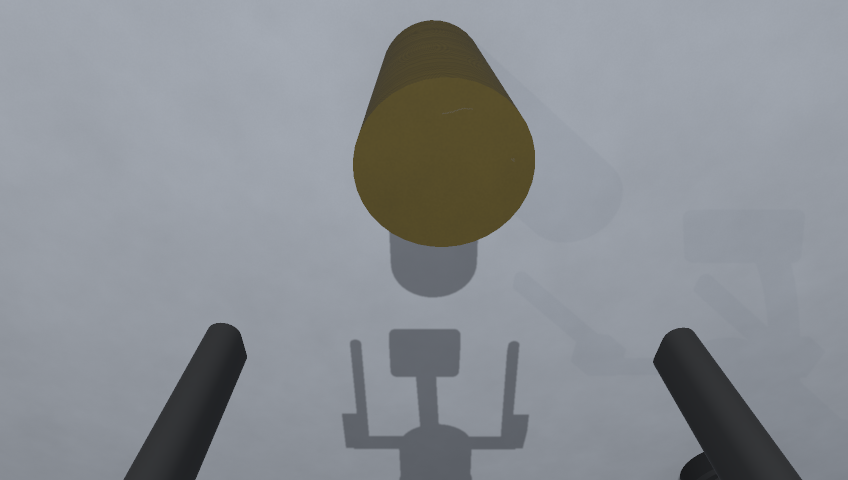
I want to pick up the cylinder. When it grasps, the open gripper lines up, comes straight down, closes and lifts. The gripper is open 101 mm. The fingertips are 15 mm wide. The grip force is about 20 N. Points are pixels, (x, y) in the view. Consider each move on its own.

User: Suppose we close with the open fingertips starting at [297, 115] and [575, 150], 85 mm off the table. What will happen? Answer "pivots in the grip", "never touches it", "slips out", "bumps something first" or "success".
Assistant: success

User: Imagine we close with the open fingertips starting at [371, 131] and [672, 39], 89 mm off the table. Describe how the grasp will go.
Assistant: A finger hits the cylinder on the way in.

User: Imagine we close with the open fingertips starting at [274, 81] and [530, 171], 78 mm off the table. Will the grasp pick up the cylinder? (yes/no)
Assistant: yes

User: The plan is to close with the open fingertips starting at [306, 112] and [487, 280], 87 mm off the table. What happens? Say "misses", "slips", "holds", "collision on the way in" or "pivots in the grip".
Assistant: slips

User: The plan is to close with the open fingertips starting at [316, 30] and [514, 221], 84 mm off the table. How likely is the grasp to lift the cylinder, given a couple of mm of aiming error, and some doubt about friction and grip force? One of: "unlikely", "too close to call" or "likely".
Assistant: likely

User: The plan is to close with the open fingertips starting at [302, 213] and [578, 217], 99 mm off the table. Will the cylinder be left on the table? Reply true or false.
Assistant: true
